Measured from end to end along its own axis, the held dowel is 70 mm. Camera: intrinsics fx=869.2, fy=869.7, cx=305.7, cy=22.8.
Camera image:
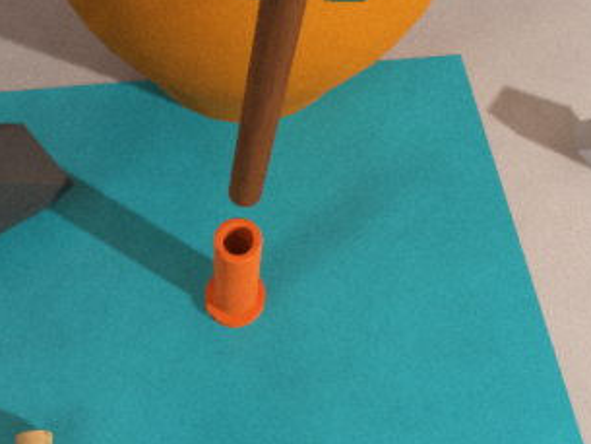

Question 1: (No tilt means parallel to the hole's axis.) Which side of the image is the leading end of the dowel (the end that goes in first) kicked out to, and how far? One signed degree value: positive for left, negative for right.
3°
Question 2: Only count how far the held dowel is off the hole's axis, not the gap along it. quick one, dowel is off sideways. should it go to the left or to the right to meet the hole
to the left
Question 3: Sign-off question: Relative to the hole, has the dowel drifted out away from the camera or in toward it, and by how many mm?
In toward the camera, 6 mm
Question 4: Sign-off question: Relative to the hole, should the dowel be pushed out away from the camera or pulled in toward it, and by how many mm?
Out away from the camera, 6 mm
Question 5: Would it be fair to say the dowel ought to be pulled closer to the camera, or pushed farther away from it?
pushed
